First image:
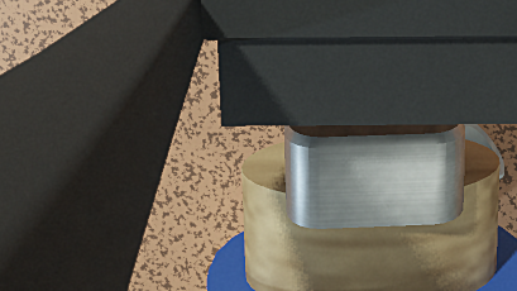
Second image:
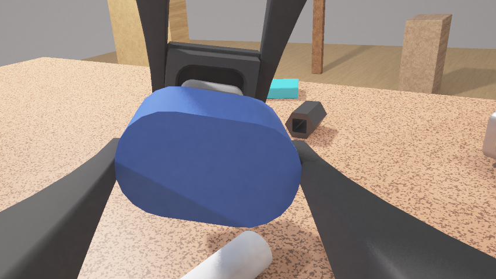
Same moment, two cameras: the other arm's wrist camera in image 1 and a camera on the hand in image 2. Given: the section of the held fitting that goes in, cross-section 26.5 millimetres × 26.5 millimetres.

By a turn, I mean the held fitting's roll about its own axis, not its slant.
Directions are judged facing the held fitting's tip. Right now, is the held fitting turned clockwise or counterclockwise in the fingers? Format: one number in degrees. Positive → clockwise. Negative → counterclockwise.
-8.3

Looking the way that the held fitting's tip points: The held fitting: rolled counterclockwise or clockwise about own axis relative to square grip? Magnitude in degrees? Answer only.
clockwise, 8.3°

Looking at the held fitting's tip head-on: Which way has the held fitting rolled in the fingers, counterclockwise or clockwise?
counterclockwise

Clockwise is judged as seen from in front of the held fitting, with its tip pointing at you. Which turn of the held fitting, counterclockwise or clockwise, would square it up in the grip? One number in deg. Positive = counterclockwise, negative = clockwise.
-8.3
